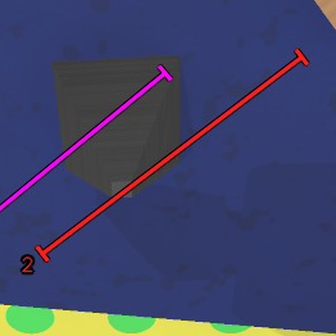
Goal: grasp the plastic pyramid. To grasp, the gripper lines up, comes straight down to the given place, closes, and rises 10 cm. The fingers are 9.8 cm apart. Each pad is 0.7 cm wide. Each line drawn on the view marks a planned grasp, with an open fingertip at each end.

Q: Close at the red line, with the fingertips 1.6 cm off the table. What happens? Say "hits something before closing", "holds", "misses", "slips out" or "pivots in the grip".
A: slips out
